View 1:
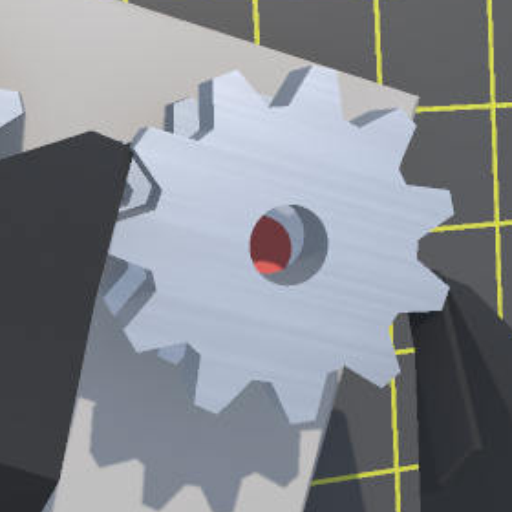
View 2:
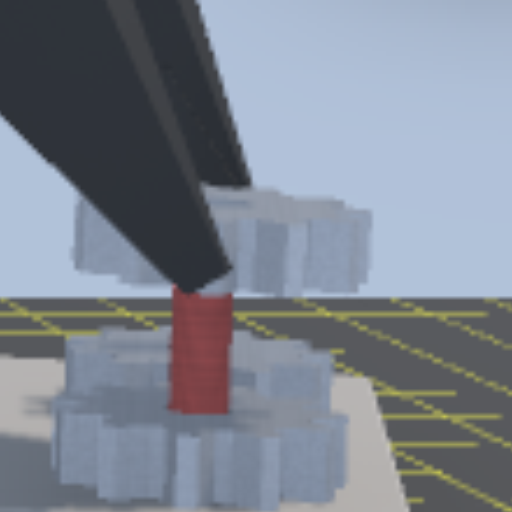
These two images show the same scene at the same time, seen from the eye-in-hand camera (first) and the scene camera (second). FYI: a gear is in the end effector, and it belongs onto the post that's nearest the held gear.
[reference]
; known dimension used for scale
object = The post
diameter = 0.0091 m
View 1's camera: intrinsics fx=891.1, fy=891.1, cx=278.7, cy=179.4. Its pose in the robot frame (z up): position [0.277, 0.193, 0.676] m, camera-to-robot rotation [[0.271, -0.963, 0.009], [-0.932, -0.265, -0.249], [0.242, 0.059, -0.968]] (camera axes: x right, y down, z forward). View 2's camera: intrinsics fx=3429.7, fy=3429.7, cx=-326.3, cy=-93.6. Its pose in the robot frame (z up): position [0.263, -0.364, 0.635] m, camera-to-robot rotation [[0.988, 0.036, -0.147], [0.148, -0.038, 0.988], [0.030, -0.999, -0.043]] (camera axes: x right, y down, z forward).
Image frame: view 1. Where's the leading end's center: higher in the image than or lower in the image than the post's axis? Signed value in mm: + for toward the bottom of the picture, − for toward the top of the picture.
-2.1

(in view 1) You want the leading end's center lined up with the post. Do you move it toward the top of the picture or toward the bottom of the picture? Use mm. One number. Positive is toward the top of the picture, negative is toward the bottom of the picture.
-2.1

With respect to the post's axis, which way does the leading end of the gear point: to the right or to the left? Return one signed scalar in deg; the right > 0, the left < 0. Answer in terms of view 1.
-1

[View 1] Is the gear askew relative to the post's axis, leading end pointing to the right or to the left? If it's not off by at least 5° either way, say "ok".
ok

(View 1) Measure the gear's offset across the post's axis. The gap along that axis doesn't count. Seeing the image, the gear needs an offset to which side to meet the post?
The left

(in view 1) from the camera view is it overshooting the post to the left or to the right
to the right
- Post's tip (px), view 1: (259, 249)
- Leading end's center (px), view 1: (268, 236)
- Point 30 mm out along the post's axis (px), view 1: (322, 287)
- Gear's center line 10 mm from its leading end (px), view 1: (287, 244)
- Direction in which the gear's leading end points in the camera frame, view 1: [-0.25, -0.04, 0.97]
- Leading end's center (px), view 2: (218, 273)
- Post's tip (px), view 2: (203, 288)
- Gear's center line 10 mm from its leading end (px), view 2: (222, 208)
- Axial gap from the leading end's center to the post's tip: 2.4 mm
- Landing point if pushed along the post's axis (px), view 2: (217, 289)
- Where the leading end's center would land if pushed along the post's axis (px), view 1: (264, 234)
